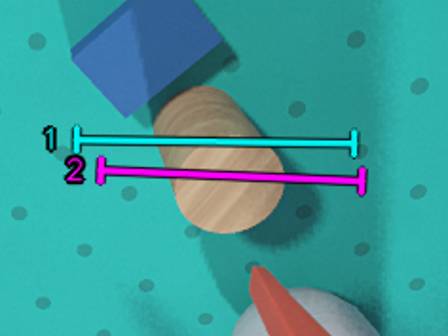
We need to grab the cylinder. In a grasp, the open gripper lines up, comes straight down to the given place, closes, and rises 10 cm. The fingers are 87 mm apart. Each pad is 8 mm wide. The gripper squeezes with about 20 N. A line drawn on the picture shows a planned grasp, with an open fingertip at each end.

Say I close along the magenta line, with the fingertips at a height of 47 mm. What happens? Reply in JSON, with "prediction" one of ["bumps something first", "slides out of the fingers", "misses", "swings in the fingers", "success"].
{"prediction": "success"}
